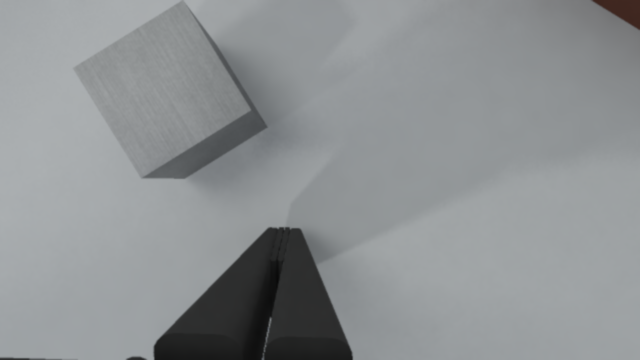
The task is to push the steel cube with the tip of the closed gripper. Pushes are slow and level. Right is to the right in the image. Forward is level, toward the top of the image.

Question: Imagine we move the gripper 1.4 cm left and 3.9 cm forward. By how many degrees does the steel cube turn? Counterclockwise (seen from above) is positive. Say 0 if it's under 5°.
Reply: 20

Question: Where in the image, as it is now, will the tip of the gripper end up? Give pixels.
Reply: [238, 127]

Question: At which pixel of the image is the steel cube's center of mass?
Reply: [183, 101]
